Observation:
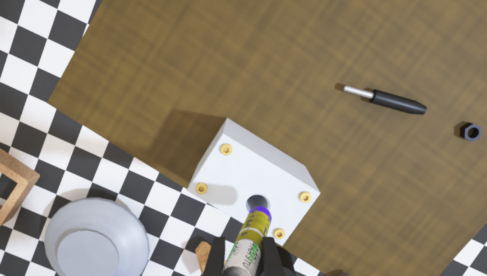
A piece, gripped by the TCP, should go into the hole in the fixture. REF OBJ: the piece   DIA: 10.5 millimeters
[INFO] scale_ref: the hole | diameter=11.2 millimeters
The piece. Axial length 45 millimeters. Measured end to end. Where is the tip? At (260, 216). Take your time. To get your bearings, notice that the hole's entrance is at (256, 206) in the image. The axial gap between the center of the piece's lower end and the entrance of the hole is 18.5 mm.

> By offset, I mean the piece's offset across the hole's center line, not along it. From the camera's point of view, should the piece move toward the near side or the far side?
Toward the far side.

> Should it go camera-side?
No.

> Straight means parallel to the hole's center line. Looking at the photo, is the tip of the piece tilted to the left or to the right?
To the right.

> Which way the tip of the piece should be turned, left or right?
It should be turned to the left.
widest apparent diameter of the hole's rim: 23 px
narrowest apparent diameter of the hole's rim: 21 px
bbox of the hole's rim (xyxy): [245, 195, 268, 216]
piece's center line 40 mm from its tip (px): (238, 272)
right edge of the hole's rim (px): (268, 205)
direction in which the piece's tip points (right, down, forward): [0.22, -0.22, 0.95]
